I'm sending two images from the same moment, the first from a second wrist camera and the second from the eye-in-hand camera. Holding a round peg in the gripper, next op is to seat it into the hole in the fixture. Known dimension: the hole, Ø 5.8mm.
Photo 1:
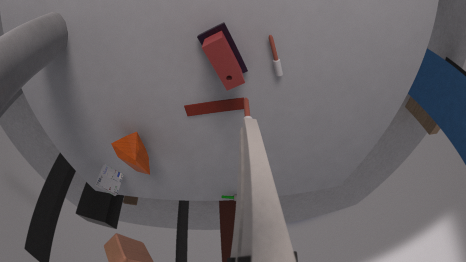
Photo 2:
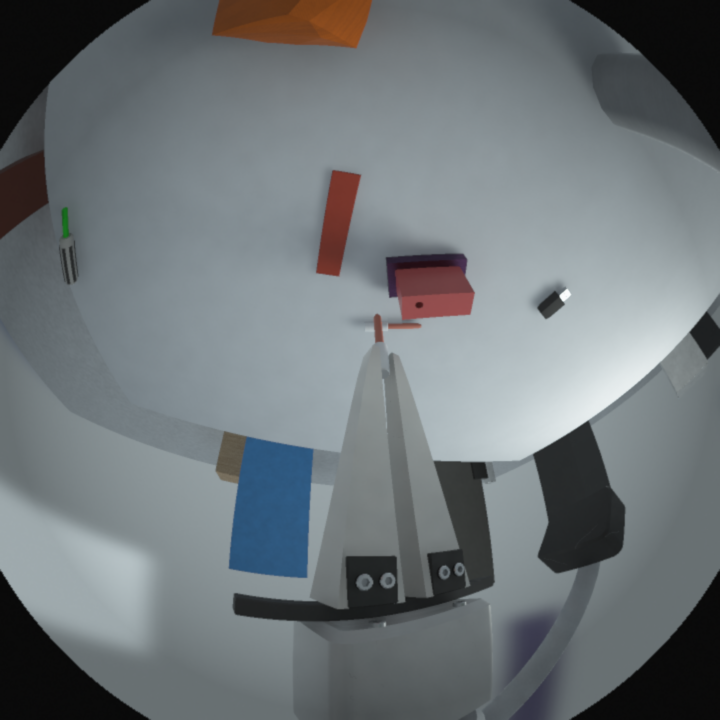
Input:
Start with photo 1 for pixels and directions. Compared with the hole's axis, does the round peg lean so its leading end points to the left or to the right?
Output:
right
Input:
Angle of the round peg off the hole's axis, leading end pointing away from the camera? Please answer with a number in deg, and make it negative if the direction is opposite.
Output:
-1
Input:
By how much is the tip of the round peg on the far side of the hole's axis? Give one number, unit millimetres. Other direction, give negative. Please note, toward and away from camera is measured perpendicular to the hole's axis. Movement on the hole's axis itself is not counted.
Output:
27.7
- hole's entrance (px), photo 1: [229, 78]
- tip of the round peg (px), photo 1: [245, 98]
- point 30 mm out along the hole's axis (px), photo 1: [231, 93]
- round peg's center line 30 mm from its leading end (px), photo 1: [247, 116]
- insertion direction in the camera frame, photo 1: [-0.08, -0.68, 0.73]
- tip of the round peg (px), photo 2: [377, 315]
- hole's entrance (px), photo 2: [419, 305]
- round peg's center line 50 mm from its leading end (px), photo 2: [381, 366]
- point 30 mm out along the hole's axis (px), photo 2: [427, 335]
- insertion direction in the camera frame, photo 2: [-0.01, -0.76, 0.64]
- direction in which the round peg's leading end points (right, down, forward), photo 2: [0.00, -0.71, 0.71]
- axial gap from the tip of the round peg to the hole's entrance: 0.3 mm
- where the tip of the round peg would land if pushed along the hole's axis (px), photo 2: [377, 314]
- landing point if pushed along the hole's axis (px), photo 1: [245, 98]
